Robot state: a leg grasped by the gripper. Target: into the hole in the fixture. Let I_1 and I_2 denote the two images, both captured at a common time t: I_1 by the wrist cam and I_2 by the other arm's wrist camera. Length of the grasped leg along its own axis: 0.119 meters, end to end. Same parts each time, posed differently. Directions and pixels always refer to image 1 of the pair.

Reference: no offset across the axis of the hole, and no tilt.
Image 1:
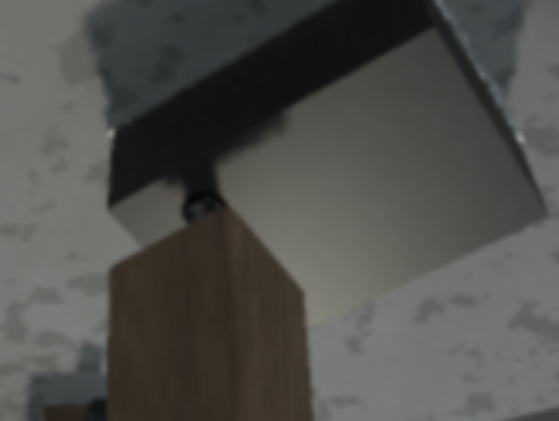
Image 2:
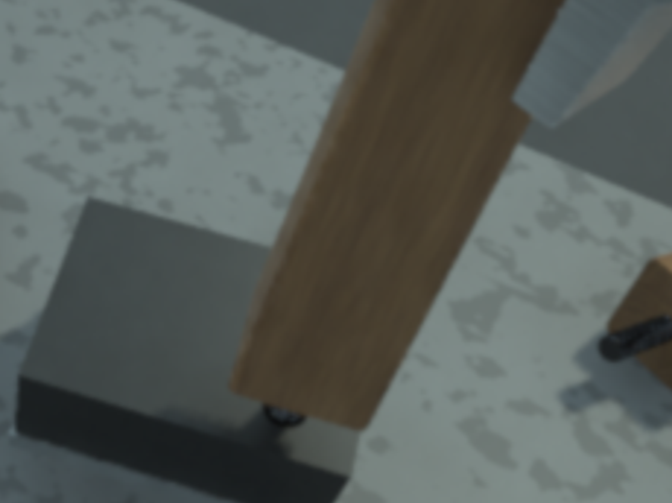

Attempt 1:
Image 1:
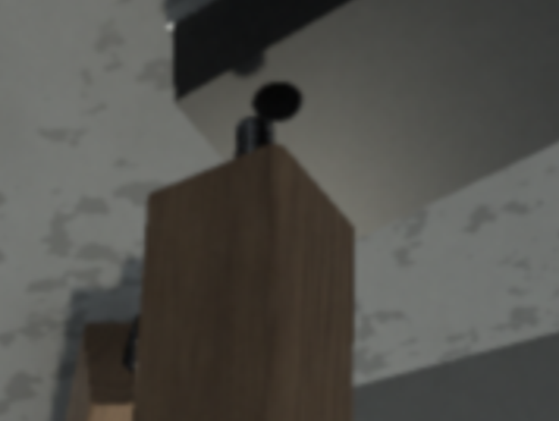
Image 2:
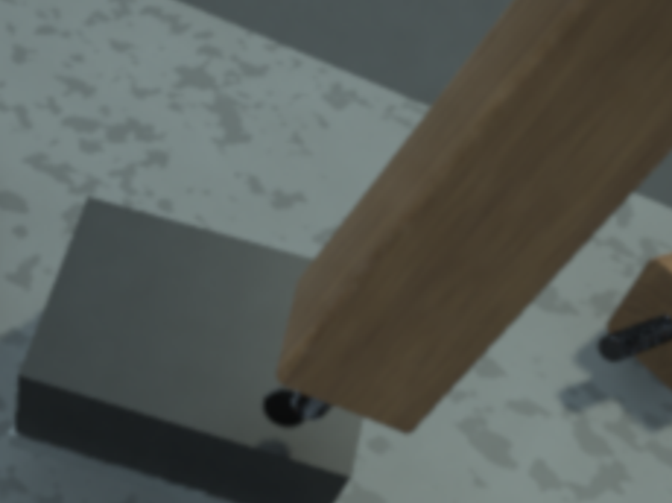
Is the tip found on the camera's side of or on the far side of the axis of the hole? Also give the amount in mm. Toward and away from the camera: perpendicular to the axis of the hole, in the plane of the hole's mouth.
Camera's side, 0.9 mm

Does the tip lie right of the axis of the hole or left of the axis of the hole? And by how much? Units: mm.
Left, 3.8 mm

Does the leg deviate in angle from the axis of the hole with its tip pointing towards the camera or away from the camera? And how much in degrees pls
Towards, 8°

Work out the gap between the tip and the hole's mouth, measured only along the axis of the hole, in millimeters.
6.8 mm

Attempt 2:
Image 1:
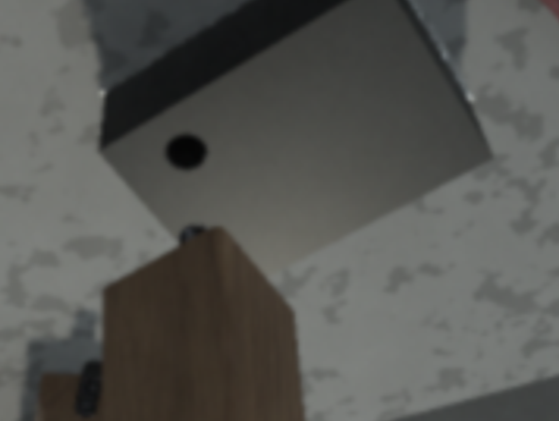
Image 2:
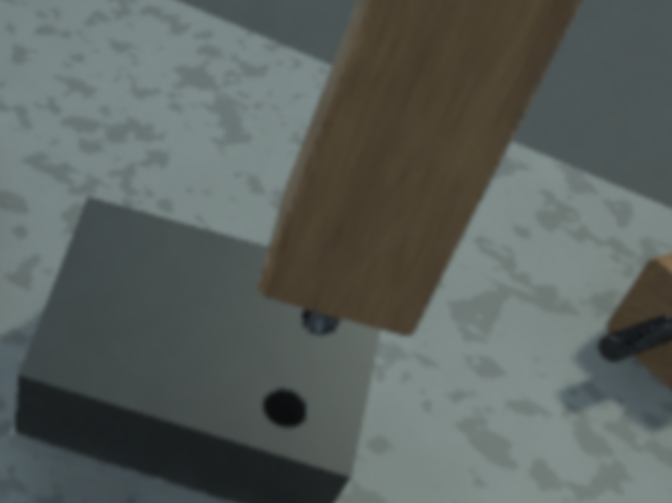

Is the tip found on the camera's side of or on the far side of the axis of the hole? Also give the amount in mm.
Far side, 1.0 mm

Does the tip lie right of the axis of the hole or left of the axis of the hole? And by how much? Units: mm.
Right, 1.4 mm

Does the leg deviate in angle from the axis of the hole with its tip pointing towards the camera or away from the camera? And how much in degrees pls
0°

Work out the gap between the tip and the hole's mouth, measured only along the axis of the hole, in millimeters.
24.3 mm

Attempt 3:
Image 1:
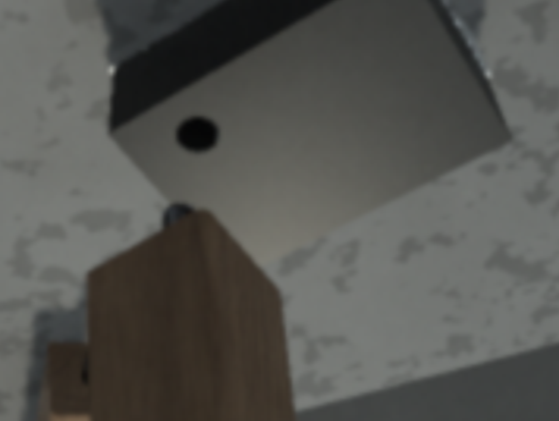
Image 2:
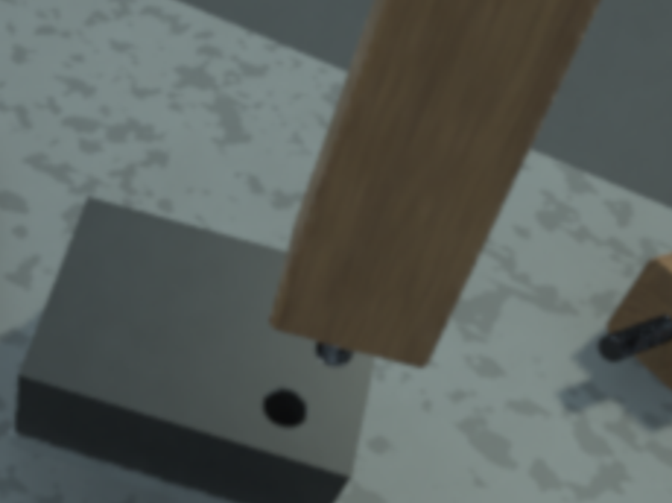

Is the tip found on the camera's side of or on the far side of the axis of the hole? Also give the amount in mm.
Camera's side, 0.1 mm

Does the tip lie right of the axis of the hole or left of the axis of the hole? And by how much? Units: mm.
Left, 3.3 mm

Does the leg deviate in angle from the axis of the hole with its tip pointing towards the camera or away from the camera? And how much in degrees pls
0°

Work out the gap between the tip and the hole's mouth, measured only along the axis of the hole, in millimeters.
22.5 mm
